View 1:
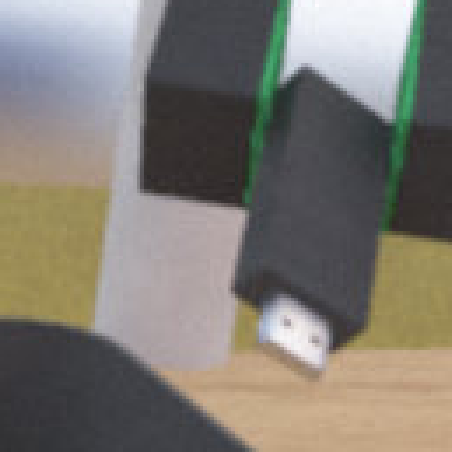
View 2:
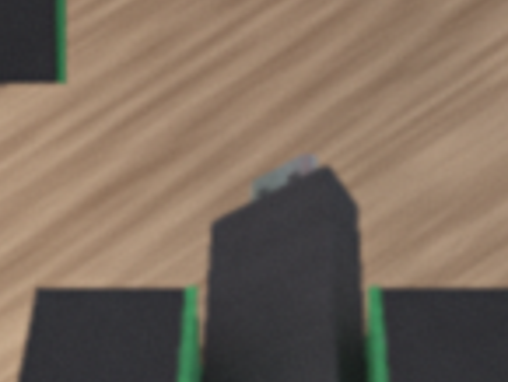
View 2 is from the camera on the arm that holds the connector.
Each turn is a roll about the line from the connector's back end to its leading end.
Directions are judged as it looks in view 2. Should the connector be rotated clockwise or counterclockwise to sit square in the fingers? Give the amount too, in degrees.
Clockwise, 31°

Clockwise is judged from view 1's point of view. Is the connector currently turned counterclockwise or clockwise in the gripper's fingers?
Clockwise

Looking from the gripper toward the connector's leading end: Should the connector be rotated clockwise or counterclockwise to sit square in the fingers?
Clockwise
